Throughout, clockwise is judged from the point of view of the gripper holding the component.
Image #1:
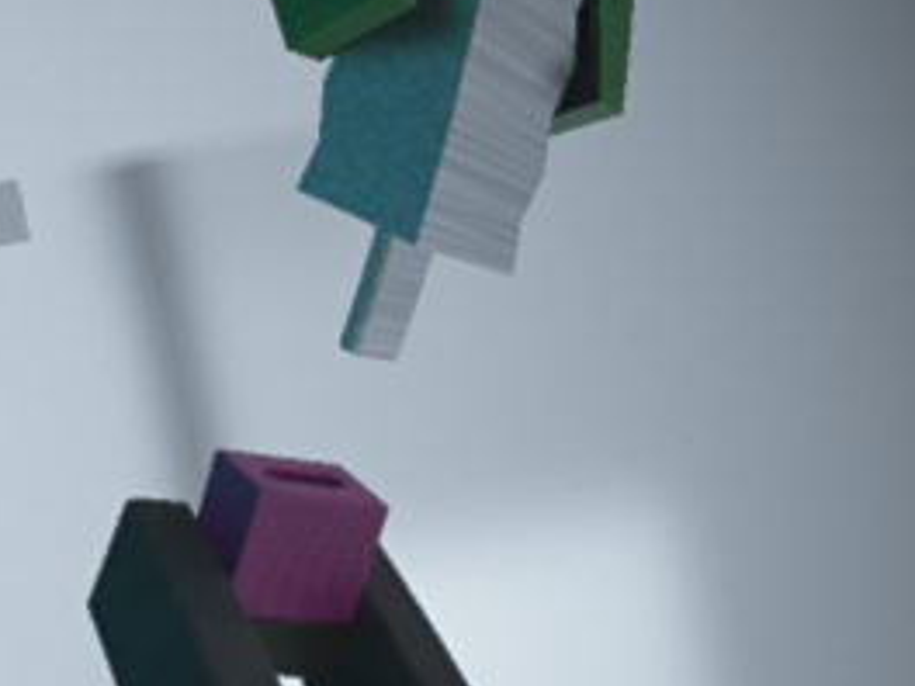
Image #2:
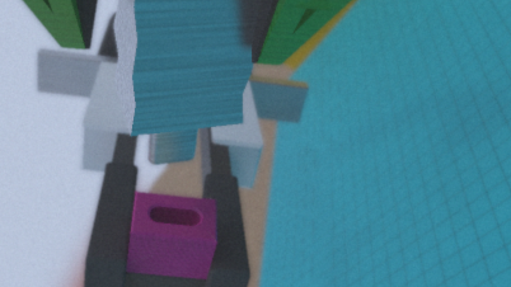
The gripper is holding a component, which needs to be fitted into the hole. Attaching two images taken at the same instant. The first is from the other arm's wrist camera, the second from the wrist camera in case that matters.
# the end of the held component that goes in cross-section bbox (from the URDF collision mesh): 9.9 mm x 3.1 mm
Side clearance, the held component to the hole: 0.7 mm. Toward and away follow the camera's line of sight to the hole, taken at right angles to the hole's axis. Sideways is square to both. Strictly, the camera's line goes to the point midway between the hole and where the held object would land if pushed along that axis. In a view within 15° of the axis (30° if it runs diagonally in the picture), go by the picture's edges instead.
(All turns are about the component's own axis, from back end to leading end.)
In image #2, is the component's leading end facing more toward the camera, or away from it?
Away
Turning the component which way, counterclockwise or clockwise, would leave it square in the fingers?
Clockwise
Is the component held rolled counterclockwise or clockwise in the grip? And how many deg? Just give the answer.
Counterclockwise, 17°
